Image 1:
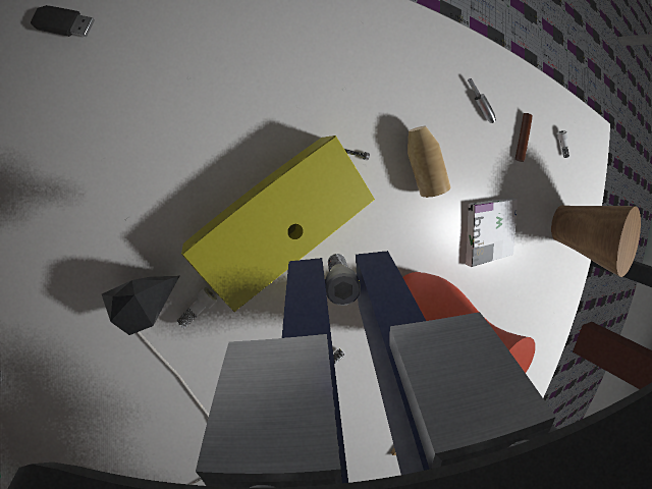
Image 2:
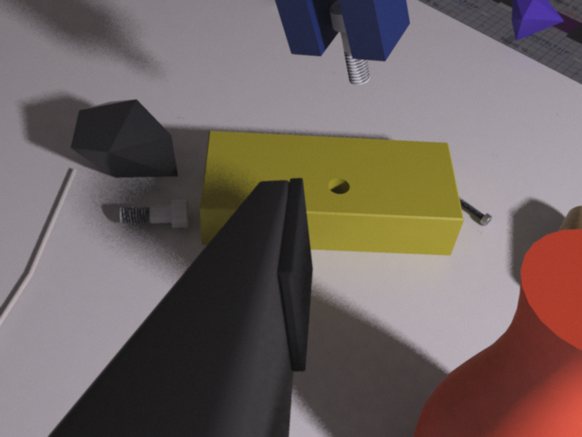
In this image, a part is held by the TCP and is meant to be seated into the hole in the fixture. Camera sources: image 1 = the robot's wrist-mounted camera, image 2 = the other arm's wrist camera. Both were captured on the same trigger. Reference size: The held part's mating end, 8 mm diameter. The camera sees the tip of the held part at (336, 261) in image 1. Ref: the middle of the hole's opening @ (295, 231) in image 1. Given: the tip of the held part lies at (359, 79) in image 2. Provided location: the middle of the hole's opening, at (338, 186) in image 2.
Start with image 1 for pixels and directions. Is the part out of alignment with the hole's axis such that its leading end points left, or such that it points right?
right

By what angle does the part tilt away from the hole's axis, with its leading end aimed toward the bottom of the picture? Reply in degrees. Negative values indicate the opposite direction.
-2

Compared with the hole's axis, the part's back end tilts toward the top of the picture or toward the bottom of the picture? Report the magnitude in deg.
2° down

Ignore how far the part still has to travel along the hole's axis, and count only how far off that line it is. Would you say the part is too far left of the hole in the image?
No

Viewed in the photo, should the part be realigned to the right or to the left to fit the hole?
Left

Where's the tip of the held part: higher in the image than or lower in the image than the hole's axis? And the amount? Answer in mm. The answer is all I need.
1 mm lower

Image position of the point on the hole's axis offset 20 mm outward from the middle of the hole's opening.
(305, 239)

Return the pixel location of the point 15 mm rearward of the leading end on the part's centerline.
(339, 274)

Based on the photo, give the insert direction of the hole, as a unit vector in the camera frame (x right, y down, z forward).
[-0.36, -0.24, 0.90]

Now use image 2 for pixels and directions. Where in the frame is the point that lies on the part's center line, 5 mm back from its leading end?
(357, 67)

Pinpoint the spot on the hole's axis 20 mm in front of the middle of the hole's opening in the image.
(344, 153)

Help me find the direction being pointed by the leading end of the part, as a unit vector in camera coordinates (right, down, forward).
[0.21, 0.74, 0.63]

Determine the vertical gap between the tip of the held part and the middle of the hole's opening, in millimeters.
59

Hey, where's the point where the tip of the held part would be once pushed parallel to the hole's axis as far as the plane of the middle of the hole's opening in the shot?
(341, 188)

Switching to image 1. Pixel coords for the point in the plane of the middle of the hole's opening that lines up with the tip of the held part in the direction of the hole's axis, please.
(297, 232)

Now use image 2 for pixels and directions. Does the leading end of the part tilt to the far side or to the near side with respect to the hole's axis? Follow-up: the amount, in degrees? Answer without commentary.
6° to the near side

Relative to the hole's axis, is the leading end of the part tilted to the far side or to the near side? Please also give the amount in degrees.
6° to the near side
